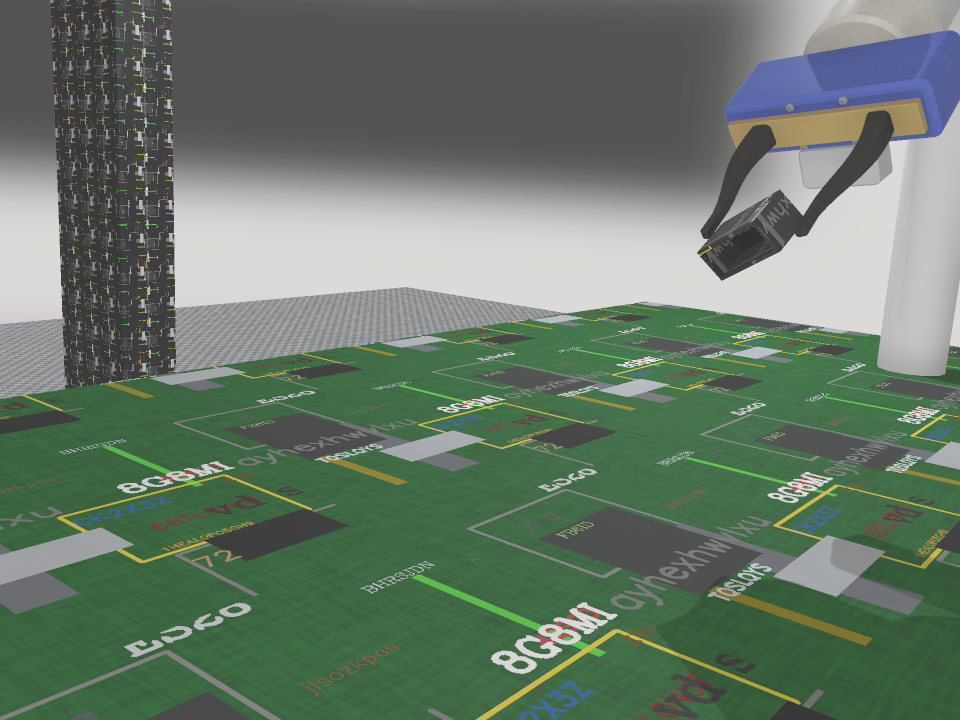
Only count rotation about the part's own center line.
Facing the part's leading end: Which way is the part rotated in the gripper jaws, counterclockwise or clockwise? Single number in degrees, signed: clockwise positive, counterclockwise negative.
-26

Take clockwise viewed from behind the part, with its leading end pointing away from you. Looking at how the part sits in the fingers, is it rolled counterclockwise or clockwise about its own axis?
clockwise

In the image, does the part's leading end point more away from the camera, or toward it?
toward
